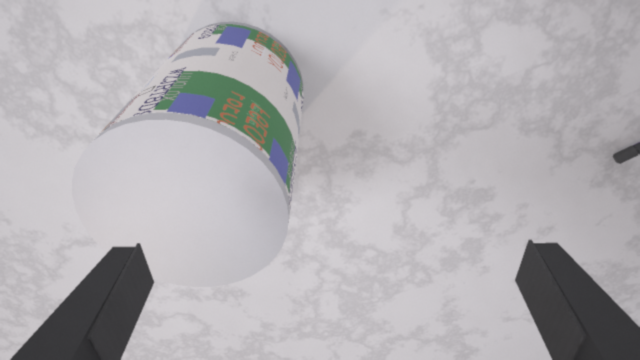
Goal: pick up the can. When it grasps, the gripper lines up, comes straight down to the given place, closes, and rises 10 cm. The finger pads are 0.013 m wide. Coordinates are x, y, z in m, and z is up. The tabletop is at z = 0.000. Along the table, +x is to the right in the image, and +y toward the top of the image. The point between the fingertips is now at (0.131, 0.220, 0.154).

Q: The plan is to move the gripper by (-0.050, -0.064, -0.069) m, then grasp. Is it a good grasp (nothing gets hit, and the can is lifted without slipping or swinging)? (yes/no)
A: no

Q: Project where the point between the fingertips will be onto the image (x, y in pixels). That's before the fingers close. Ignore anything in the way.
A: (216, 249)

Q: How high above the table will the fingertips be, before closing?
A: 0.085 m
